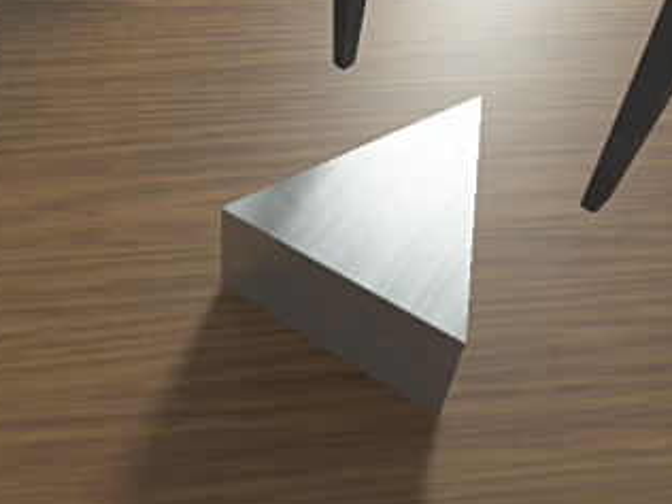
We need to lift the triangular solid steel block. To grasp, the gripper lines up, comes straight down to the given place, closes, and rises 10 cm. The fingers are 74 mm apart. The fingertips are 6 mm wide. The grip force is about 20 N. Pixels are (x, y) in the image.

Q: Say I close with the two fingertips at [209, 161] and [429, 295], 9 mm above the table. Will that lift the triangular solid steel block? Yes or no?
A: No
